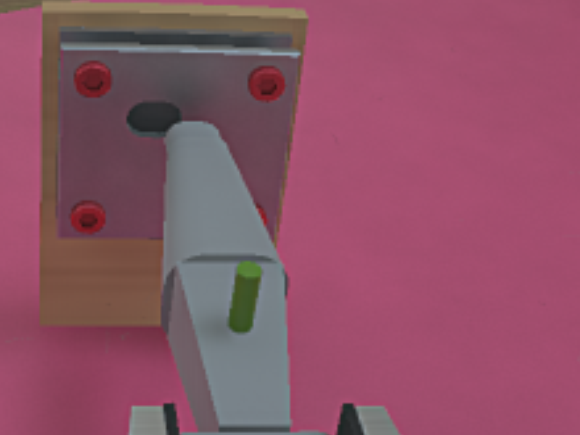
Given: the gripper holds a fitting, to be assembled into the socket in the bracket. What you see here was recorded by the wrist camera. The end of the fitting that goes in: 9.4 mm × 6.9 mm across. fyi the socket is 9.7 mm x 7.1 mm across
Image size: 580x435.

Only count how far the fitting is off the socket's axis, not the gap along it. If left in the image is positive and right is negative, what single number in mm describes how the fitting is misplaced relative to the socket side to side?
-5.7 mm
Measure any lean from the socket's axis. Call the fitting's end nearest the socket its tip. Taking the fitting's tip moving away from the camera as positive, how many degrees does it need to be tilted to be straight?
5°
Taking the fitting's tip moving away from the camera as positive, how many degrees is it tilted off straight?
-5°
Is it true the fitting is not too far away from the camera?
No
